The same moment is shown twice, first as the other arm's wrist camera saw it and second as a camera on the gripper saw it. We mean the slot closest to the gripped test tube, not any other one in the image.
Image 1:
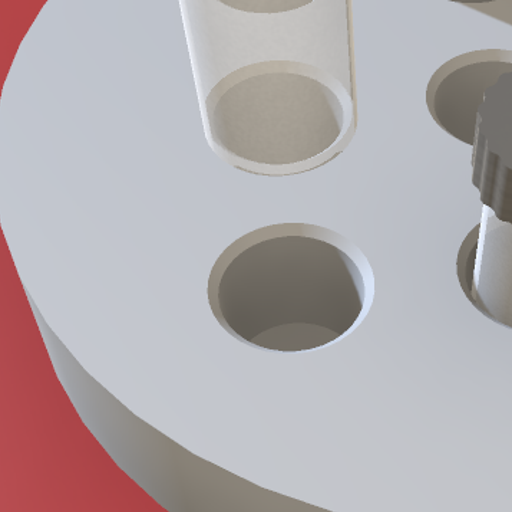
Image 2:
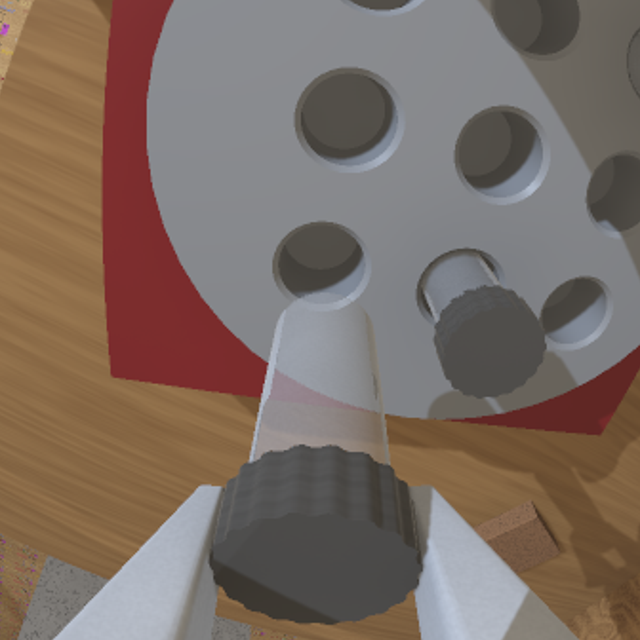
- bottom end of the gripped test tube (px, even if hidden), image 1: (281, 125)
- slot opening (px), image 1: (291, 285)
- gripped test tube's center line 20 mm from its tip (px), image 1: (269, 30)
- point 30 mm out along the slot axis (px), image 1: (284, 182)
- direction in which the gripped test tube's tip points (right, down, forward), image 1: [0.02, 0.57, 0.82]
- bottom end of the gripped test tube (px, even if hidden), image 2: (324, 335)
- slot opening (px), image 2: (321, 268)
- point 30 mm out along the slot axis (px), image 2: (323, 310)
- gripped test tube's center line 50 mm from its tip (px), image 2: (319, 470)
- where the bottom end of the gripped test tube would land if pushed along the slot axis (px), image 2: (322, 268)
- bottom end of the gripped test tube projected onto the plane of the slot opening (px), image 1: (292, 285)
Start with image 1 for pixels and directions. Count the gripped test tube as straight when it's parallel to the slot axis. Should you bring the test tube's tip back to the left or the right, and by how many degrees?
The left, 2.3°
